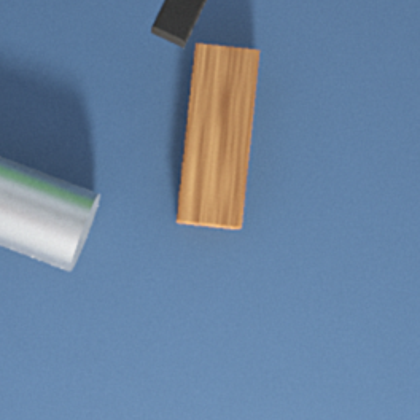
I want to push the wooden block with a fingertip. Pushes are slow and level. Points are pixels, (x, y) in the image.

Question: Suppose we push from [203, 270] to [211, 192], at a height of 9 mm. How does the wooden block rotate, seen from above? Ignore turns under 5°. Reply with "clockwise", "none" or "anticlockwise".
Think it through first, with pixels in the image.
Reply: In the image, it goes mostly up.
The center of mass is at [217, 137].
The push's line passes through the center of mass.
Pushing up, through the center of mass, slides it with almost no turn.
Answer: none
